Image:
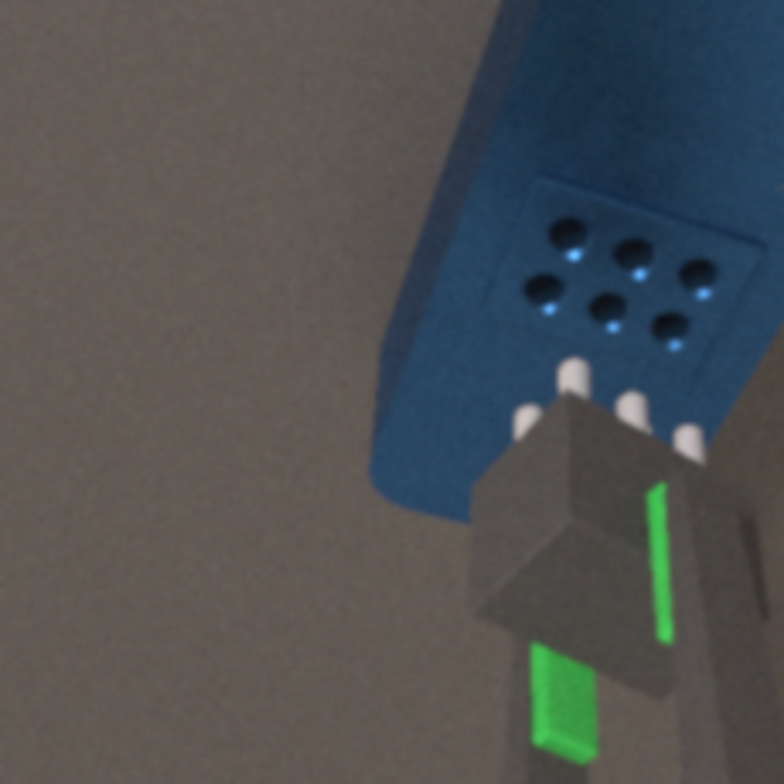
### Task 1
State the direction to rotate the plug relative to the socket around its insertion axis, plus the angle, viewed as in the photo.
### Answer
counterclockwise, 16°
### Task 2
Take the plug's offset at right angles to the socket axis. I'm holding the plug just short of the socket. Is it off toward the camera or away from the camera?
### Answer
It's off away from the camera.
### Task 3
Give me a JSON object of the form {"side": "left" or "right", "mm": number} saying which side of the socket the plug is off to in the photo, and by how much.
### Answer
{"side": "left", "mm": 2}
